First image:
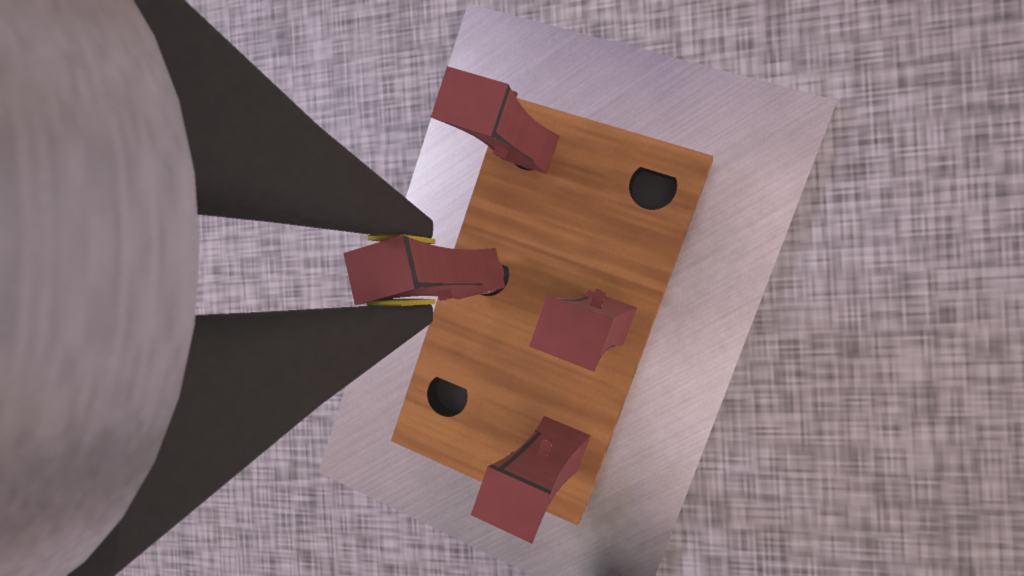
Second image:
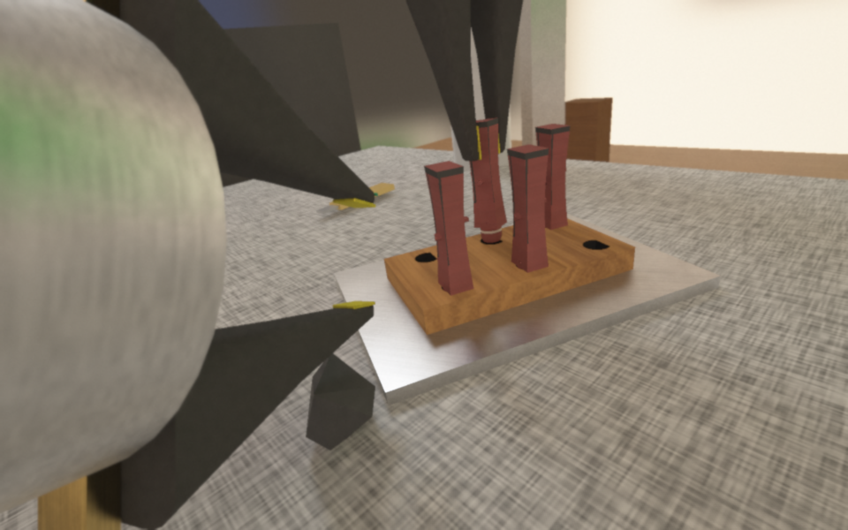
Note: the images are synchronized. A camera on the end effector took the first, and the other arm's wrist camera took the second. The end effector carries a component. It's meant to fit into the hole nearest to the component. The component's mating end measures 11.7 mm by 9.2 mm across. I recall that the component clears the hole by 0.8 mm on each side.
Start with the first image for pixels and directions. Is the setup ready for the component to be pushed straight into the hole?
Not yet. Swing the component's rear end 4 degrees toward the camera, pivoting on its leading end. Roll it 34 degrees clockwise, as seen from its rear end. Then push it straight in.
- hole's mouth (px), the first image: (488, 274)
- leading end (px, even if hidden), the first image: (487, 274)
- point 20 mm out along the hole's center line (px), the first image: (465, 273)
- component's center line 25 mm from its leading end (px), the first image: (453, 273)
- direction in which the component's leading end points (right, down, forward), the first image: [0.33, -0.01, 0.94]
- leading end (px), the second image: (492, 239)
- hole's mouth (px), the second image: (492, 240)
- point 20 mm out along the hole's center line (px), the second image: (490, 206)
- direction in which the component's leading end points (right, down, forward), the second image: [0.16, 0.92, 0.37]
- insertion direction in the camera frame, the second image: [0.12, 0.90, 0.42]
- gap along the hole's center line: 0.5 mm
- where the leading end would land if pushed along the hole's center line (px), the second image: (492, 240)
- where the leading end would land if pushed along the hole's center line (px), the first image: (488, 274)
